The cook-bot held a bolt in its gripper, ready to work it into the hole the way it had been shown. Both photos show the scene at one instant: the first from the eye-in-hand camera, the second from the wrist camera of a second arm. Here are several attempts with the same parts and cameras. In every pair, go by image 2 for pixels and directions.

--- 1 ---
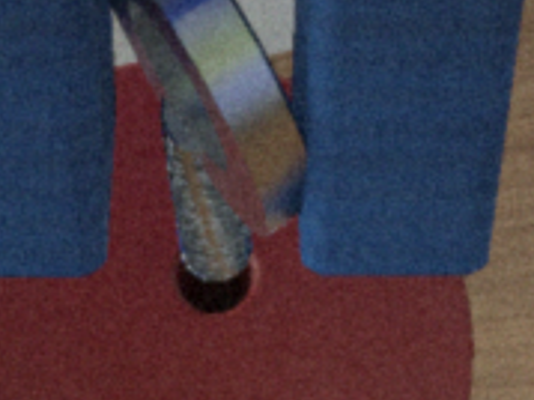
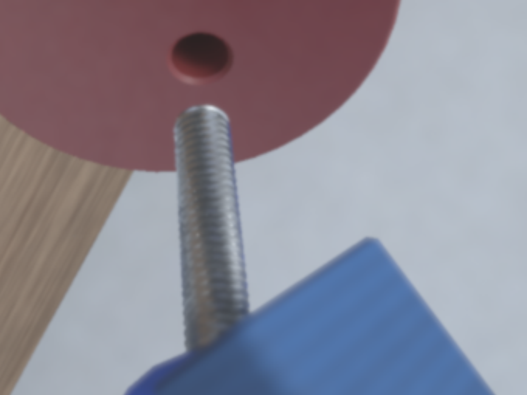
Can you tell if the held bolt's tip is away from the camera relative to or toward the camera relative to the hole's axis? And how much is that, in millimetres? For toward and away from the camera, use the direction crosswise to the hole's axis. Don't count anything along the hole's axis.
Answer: 0.0 mm

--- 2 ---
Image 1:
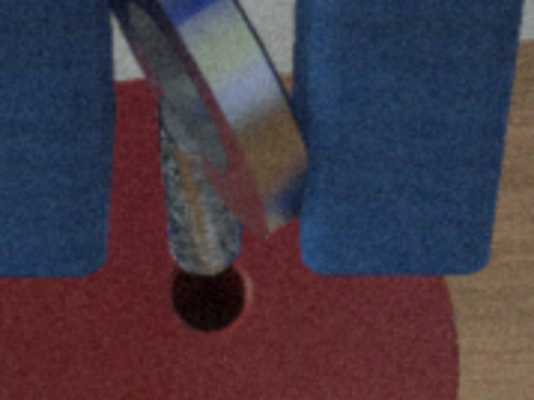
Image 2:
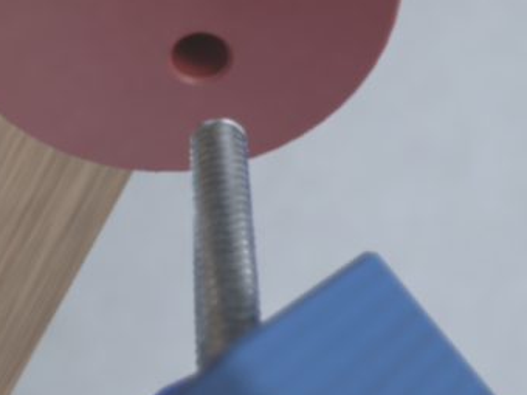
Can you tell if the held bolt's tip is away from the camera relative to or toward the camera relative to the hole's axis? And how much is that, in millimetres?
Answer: away, 0.6 mm

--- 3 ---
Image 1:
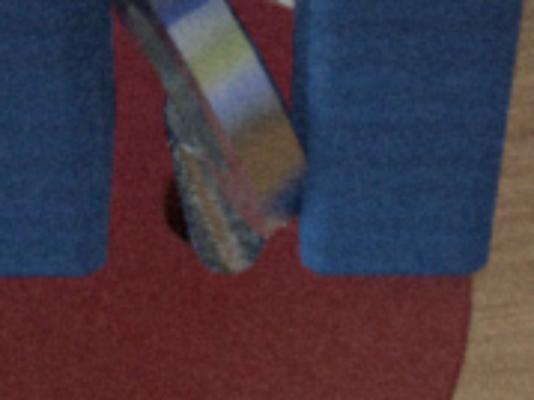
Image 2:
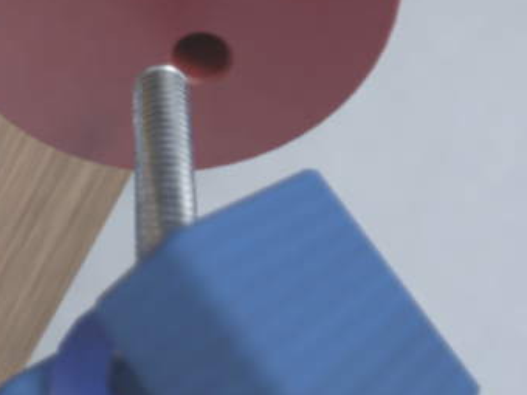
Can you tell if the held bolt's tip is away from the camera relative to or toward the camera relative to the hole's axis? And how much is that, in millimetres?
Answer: toward, 0.7 mm

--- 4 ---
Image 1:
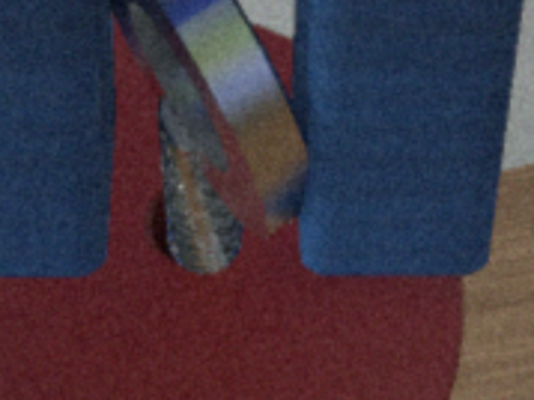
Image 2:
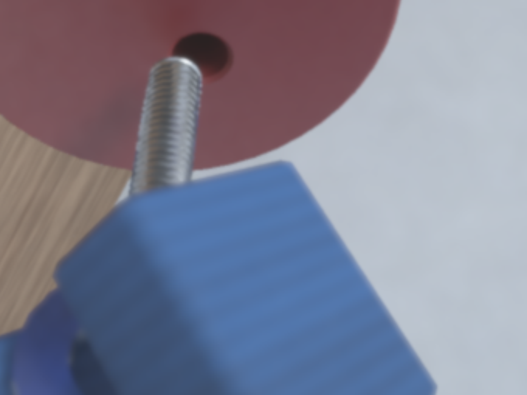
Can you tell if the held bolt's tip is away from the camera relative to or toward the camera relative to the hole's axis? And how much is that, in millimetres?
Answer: toward, 0.5 mm

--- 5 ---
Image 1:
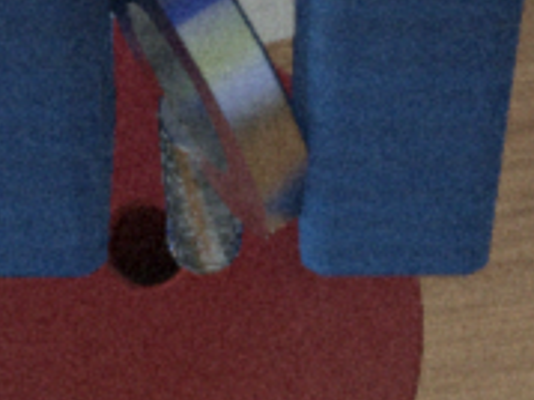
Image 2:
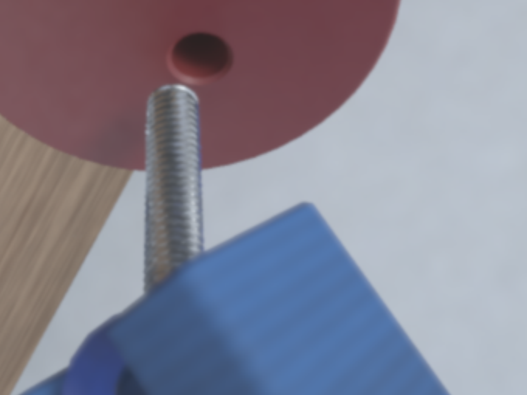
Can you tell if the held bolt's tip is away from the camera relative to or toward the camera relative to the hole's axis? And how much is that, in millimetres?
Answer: away, 2.9 mm

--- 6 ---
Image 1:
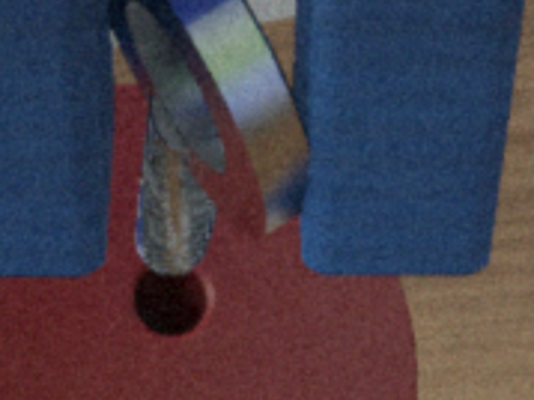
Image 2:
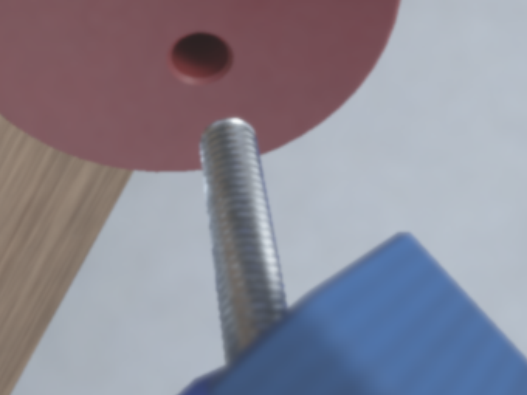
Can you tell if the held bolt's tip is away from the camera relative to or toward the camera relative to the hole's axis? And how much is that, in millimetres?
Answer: toward, 0.1 mm
